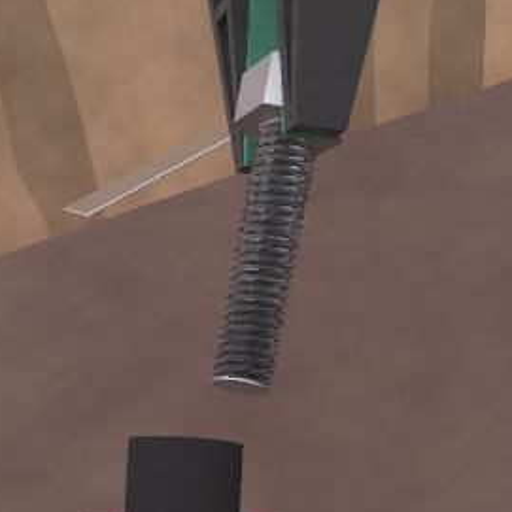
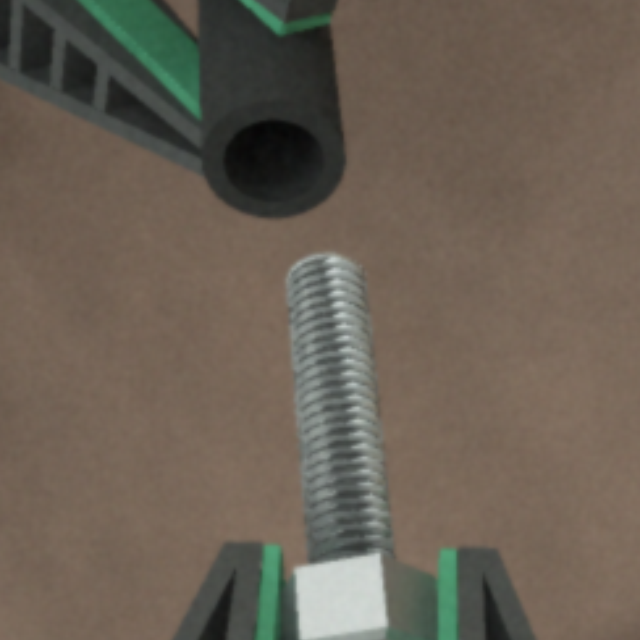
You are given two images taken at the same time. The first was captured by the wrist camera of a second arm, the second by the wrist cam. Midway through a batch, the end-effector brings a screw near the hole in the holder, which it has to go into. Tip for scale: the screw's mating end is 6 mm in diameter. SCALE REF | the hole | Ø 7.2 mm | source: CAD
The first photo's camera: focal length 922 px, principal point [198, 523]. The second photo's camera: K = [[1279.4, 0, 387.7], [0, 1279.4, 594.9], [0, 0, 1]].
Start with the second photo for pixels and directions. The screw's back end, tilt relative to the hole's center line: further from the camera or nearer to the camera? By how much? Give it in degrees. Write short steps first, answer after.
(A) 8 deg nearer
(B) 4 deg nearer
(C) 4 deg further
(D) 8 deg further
Tip at [326, 277]
20 mm back along its center line: [347, 518]
If it were straight, that would be at [346, 496]
The difference has a component of 24.4 px further from the camera
At about 8.95 px/mm, that's 24.4 / 8.95 = 2.7 mm
Its back end leans asin(2.7 / 20) = 8° that way, so its tip points nearer to the camera
=> D
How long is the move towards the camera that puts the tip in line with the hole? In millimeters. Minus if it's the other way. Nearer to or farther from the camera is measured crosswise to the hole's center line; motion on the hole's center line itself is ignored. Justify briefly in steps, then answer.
The second photo: tip at [326, 277], hole at [274, 162]
The first photo: tip at [240, 388], hole at [185, 442]
Let g be the gap along the axis, d the offset away from the second photo's camera, and s the offset to the right in the second photo
s ≈ 3.1 mm
In the second photo it looks 8.2 mm out along the axis: 0.63 g + 0.78 d - 0.02 s = 8.2
In the first photo it looks 5.4 mm out along the axis: 1.0 g - 0.02 d - 0.09 s = 5.4
Solving: g = 5.8 mm, d = 5.9 mm
=> +5.9
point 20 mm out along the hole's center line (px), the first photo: [198, 220]
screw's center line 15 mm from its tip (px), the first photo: [269, 235]
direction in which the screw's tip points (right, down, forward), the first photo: [-0.19, 0.98, -0.04]
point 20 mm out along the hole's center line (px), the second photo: [288, 371]
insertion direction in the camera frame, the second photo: [-0.09, -0.84, 0.53]
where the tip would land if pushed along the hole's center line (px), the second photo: [320, 223]
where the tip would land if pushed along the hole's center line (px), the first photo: [236, 449]
